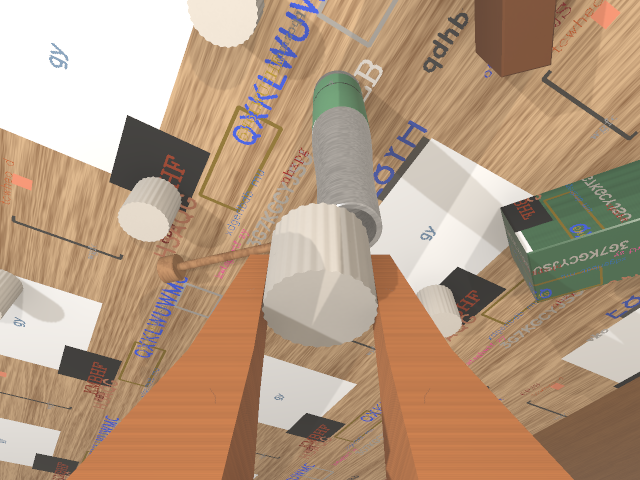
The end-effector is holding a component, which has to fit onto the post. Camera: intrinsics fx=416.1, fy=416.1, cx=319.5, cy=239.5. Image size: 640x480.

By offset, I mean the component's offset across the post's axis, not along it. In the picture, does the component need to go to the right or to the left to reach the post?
It needs to go to the right.
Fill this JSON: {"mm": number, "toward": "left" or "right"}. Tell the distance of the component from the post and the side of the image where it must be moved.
{"mm": 7.3, "toward": "right"}
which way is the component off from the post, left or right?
left
